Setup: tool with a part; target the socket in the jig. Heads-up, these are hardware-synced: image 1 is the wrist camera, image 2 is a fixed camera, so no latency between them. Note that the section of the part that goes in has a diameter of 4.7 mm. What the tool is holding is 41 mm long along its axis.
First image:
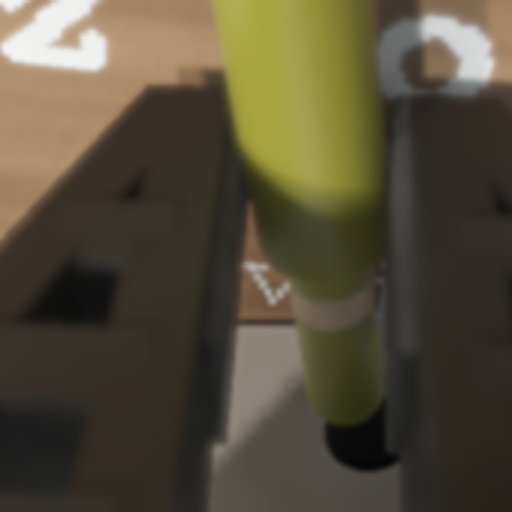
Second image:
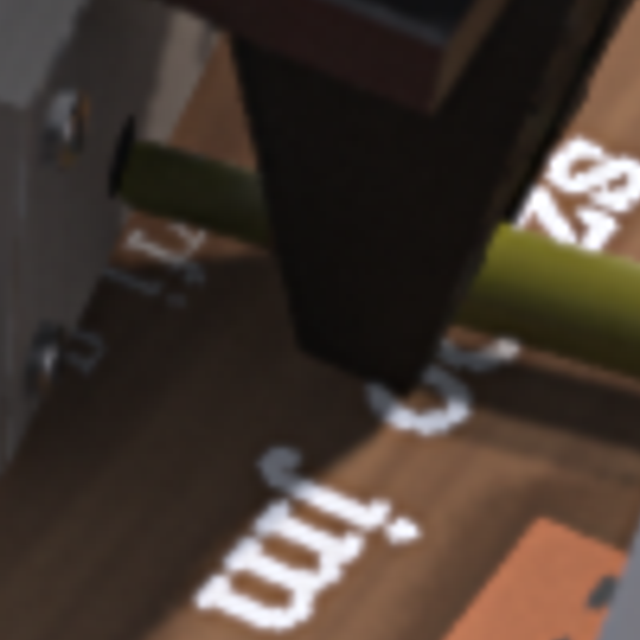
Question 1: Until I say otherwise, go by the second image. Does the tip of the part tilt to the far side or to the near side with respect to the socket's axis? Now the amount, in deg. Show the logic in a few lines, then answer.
If it were straight, the part would be seen about 79° from end-on
It's seen about 81° from end-on
Its rear end leans 81 - 79 = 2° to the far side, so its tip points to the near side
Final answer: 2 degrees to the near side
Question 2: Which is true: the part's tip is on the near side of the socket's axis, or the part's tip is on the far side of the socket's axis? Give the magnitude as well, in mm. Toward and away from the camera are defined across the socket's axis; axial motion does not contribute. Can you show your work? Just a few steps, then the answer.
The second image: tip at (128, 171), socket at (121, 156)
The first image: tip at (346, 399), socket at (368, 432)
Let g be the gap along the axis, d the offset away from the second image's camera, and s the offset downward in the second image
s ≈ 0.8 mm
In the second image it looks 0.7 mm out along the axis: 0.98 g + 0.19 d = 0.7
In the first image it looks -1.2 mm across the axis (right is positive): -0.67 d + 0.74 s = -1.2
Solving: g = 0.2 mm, d = 2.7 mm
Final answer: 2.7 mm to the far side
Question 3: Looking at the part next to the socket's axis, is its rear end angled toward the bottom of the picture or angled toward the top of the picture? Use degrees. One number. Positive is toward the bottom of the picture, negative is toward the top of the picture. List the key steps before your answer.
Tip at (128, 171)
30 mm back along its center line: (583, 305)
If it were straight, that would be at (583, 297)
The difference has a component of 7.3 px toward the bottom of the picture
At about 15.94 px/mm, that's 7.3 / 15.94 = 0.5 mm
Its rear end leans asin(0.5 / 30) = 1° that way, so its tip points toward the top of the picture
Final answer: +1
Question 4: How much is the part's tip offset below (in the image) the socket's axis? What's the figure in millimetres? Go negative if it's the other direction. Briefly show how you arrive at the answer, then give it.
Tip at (128, 171), socket at (121, 156)
Gap along the axis ≈ 0.2 mm
Pushed straight in, it lands at (126, 170)
Its miss has a component of 12.3 px toward the bottom of the picture
Scale that way ≈ 15.63 px/mm
Offset = 12.3 / 15.63 = 0.8 mm
Final answer: +0.8
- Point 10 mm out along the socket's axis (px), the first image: (359, 336)
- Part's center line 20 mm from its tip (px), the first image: (316, 173)
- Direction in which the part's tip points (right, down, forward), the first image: [0.13, 0.67, 0.73]
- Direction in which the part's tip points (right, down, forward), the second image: [-0.92, -0.23, 0.32]
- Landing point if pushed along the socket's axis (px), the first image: (346, 400)
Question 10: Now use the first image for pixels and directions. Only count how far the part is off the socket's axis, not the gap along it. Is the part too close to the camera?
No.
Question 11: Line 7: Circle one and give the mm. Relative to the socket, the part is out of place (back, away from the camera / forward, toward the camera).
Back, away from the camera, 2.5 mm
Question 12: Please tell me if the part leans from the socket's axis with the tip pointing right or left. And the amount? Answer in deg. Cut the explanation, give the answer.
0 degrees
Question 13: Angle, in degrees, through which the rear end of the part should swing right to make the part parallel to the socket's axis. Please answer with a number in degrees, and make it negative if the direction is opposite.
0
